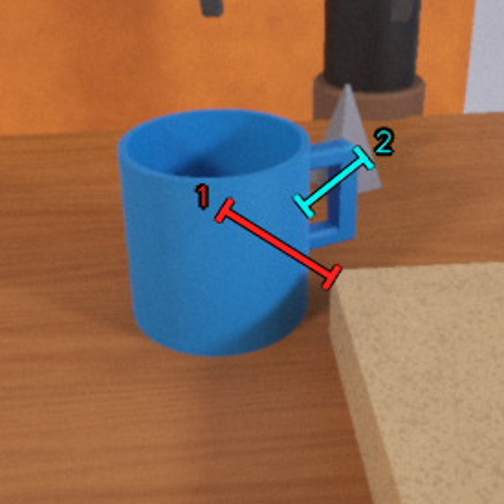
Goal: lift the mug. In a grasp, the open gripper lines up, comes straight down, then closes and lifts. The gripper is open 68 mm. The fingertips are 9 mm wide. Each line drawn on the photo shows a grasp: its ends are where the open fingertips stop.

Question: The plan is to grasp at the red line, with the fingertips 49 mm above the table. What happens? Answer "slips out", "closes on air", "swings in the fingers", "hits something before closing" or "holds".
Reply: holds
